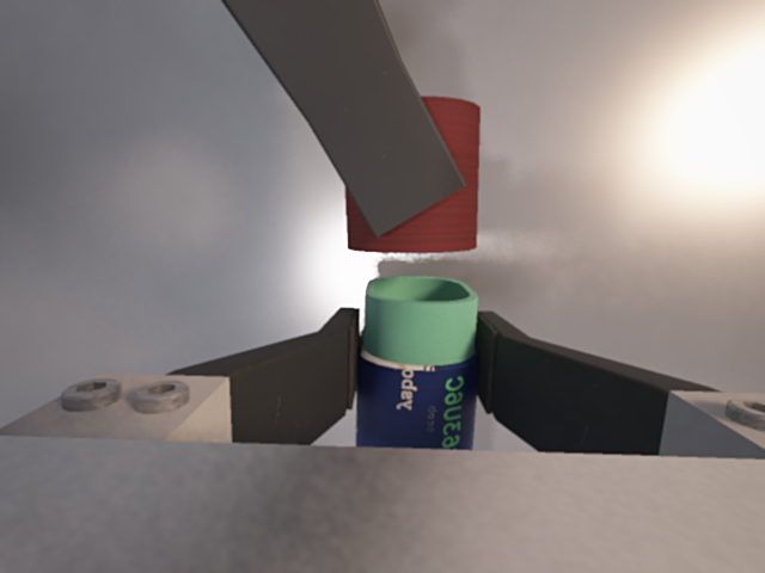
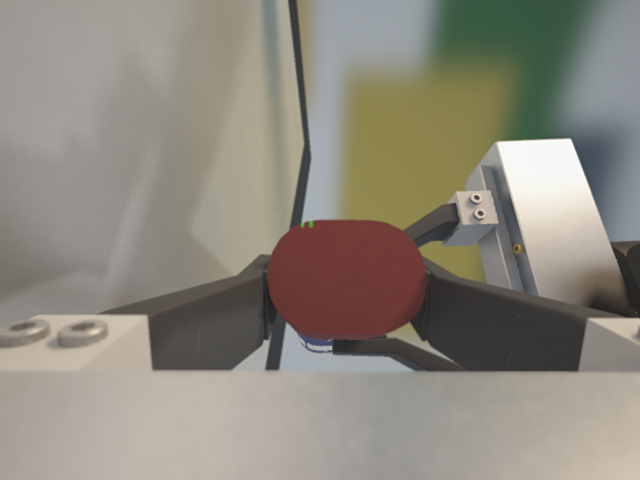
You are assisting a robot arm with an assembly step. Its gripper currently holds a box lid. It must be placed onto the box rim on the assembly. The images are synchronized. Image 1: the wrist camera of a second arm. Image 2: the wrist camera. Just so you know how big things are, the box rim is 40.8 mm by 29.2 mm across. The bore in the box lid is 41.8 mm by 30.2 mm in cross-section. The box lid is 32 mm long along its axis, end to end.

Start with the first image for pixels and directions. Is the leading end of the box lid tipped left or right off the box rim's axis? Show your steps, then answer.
Leading end at (411, 245)
10 mm back along its center line: (411, 208)
If it were straight, that would be at (412, 208)
The difference has a component of 1.7 px left
At about 3.74 px/mm, that's 1.7 / 3.74 = 0.5 mm
Its rear end leans asin(0.5 / 10) = 3° that way, so its leading end points right
Answer: Right

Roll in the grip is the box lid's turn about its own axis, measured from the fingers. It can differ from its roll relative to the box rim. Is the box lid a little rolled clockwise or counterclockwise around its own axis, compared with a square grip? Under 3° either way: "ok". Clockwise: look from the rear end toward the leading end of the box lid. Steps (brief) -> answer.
Across its leading end, its midline runs from (351, 246) to (472, 244)
Square in the fingers, that would run from (351, 246) to (472, 244)
So it's rolled about 0°
Answer: ok

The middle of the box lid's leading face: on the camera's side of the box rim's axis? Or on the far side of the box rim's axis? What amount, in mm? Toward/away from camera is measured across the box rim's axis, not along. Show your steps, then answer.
The first image: leading end at (411, 245), box rim at (418, 287)
The second image: leading end at (339, 293), box rim at (338, 293)
Let g be the gap along the axis, d the offset away from the first image's camera, and s the offset to the right in the first image
s ≈ -2.5 mm
In the first image it looks 11.3 mm out along the axis: 0.98 g + 0.18 d = 11.3
In the second image it looks 0.3 mm across the axis (right is positive): -0.96 d - 0.27 s = 0.3
Solving: g = 11.5 mm, d = 0.4 mm
Answer: Far side, 0.4 mm

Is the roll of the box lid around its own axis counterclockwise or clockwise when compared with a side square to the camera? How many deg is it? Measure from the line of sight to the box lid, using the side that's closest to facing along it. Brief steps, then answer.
Across its leading end, its midline runs from (351, 246) to (472, 244)
Square to the camera, that would run from (351, 246) to (472, 244)
So it's rolled about 0°
Answer: 0°

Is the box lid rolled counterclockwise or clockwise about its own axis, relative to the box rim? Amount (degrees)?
Clockwise, 3°

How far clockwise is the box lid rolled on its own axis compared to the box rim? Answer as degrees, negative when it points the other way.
3
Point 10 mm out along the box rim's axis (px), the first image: (420, 251)
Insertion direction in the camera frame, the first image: [-0.03, 0.98, 0.19]
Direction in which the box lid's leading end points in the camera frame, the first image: [0.02, 0.98, 0.19]
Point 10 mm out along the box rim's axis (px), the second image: (340, 287)
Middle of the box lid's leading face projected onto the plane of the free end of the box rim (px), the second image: (337, 300)
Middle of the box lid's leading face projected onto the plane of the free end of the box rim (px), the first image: (409, 286)

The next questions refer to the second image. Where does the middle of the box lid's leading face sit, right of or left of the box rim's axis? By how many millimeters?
Left, 0.5 mm
